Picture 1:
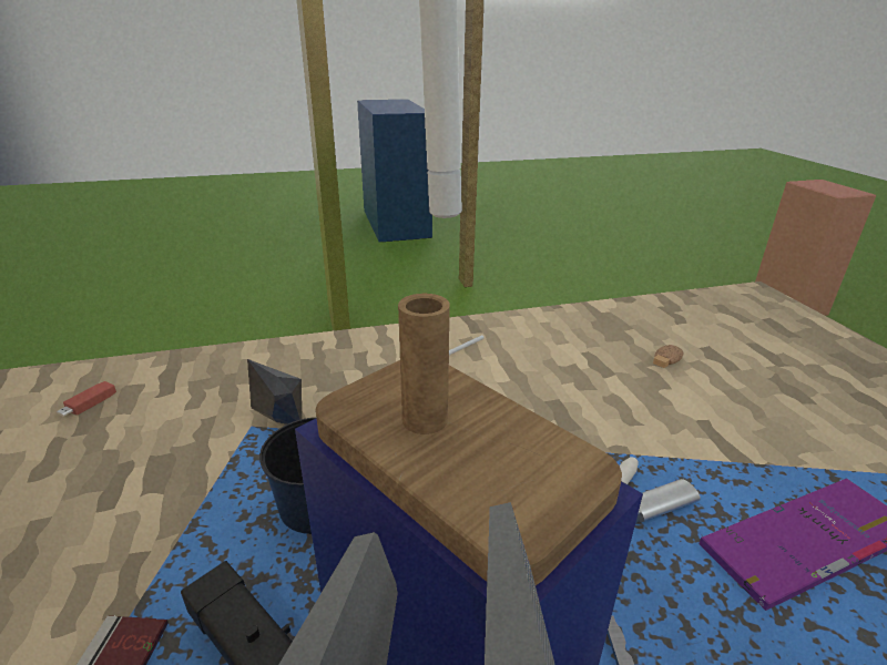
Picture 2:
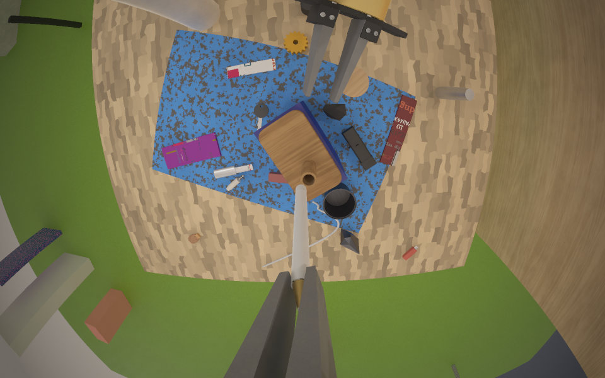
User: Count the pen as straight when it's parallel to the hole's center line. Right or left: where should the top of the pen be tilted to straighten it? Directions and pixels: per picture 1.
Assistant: right
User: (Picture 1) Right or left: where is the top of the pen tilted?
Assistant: left
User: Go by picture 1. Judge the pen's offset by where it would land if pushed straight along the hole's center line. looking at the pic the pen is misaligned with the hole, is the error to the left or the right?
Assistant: to the right
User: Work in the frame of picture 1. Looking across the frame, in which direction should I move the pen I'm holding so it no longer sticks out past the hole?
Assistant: To the left.
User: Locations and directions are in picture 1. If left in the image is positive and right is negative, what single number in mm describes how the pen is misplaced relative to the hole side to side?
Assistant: -6.6 mm
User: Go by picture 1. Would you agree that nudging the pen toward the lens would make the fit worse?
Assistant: Yes
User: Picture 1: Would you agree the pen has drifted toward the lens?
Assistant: Yes
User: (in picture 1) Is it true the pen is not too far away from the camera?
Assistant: Yes
